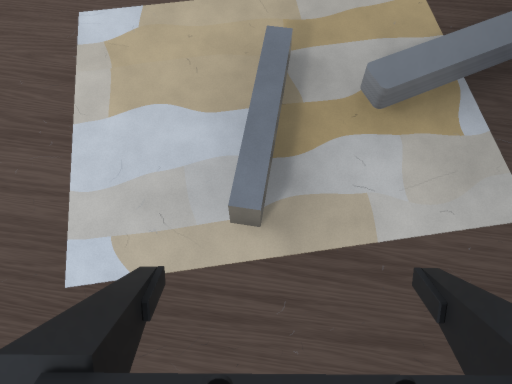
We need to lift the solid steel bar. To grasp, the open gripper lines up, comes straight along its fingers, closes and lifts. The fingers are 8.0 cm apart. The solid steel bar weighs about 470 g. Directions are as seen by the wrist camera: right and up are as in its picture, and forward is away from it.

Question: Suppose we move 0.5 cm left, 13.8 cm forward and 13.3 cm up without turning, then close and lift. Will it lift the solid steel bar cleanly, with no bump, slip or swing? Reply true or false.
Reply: false

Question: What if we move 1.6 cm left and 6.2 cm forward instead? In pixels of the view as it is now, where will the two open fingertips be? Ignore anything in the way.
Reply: (157, 249) and (330, 250)

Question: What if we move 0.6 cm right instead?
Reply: (183, 274) and (430, 275)
